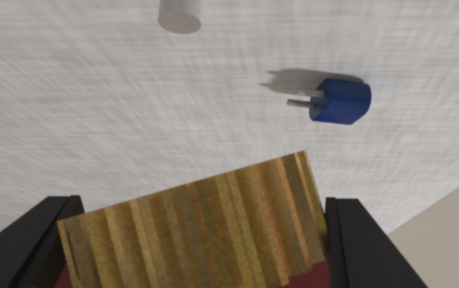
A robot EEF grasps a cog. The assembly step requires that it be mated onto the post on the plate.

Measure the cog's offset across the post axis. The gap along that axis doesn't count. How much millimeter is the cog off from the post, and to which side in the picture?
5 mm to the right
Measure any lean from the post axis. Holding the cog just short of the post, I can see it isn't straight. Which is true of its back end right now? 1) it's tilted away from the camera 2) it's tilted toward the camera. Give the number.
1
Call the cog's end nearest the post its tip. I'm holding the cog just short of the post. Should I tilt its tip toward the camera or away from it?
Away from the camera.
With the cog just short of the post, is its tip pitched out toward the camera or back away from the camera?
Out toward the camera
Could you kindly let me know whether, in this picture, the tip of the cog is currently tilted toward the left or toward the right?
The tip is tilted toward the left.
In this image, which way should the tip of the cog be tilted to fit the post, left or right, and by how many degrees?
Right, 19.5 degrees
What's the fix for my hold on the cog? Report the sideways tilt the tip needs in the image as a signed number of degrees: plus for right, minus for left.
19.5°
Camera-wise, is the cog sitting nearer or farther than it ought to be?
farther
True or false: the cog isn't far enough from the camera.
False
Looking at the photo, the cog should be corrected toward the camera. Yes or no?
Yes
